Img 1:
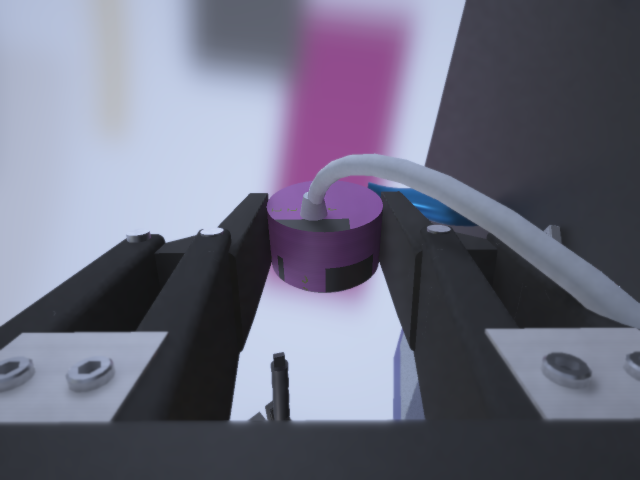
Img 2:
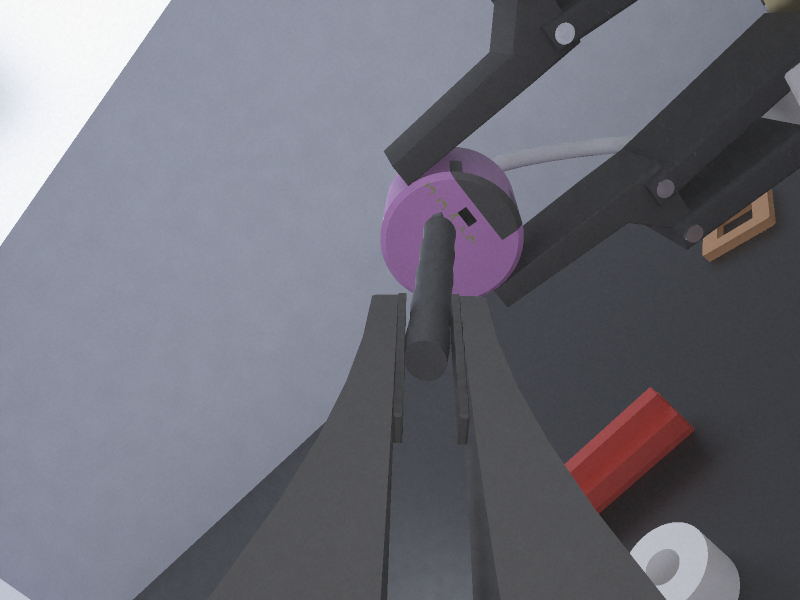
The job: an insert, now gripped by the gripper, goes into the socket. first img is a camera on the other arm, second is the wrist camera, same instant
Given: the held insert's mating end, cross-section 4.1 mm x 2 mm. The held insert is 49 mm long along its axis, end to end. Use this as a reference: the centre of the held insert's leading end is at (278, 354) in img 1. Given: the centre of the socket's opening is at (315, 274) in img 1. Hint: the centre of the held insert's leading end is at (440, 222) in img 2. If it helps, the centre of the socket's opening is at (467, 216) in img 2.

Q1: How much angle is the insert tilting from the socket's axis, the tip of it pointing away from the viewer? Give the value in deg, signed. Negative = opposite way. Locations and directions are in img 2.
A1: 1

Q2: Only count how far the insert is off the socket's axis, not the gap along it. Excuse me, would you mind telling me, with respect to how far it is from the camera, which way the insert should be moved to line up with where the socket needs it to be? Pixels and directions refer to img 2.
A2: Farther from the camera

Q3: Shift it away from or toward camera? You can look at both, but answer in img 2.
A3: Away

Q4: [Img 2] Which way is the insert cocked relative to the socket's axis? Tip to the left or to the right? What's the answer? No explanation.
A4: Right

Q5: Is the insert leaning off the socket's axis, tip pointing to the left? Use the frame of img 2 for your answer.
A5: No

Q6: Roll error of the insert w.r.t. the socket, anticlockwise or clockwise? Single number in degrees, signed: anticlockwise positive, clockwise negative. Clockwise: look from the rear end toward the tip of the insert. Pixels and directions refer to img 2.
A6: -16

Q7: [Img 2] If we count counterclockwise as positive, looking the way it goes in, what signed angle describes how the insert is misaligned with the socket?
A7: -16°

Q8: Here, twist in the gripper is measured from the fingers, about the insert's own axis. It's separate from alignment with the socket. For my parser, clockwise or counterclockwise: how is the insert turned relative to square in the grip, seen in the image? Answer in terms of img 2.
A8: counterclockwise

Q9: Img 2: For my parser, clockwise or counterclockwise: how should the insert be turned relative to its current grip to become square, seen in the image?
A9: clockwise

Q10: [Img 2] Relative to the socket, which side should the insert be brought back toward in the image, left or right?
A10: Right

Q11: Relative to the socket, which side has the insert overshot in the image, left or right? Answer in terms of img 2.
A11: Left
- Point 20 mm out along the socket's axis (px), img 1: (316, 321)
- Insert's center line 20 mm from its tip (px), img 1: (280, 389)
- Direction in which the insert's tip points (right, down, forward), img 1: [0.02, -0.84, -0.55]
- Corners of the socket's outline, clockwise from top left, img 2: (457, 212), (466, 206), (477, 221), (468, 227)
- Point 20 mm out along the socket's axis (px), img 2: (471, 251)
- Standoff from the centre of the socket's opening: 34.0 mm
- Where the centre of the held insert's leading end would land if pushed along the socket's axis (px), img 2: (439, 167)
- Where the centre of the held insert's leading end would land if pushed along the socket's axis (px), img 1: (271, 279)
